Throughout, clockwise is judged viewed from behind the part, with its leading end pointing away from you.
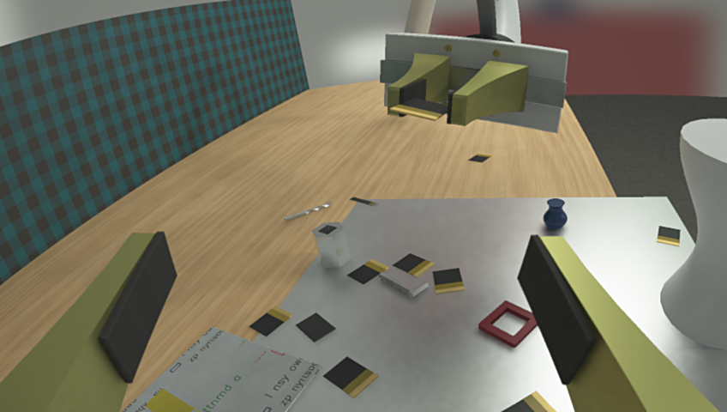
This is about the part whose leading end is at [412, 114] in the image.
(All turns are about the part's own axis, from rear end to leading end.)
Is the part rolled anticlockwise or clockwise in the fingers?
Anticlockwise
